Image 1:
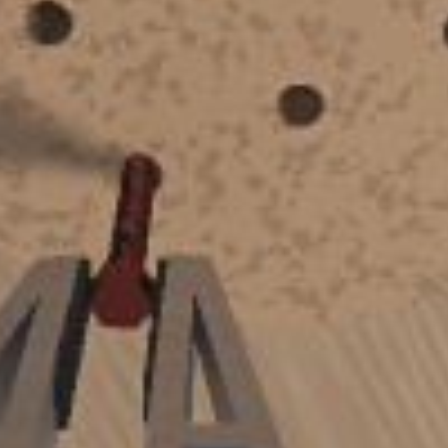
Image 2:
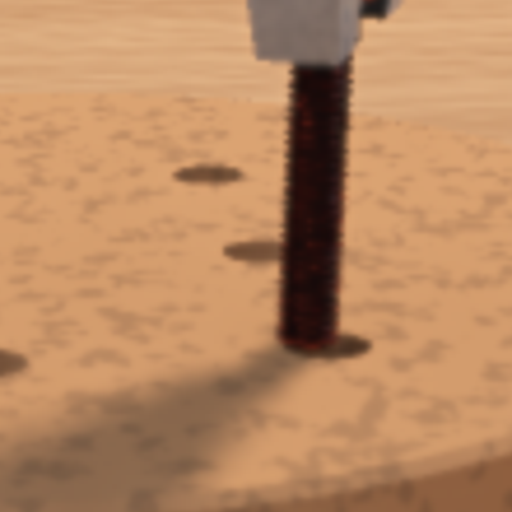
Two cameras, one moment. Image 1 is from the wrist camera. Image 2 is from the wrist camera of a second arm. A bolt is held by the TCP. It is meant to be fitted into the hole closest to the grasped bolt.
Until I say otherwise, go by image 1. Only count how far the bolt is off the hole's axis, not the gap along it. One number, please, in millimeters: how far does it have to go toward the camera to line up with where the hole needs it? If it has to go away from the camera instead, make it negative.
-1 mm
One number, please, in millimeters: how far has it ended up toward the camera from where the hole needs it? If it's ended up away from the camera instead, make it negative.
+1 mm
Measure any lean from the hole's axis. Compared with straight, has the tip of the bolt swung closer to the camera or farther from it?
closer
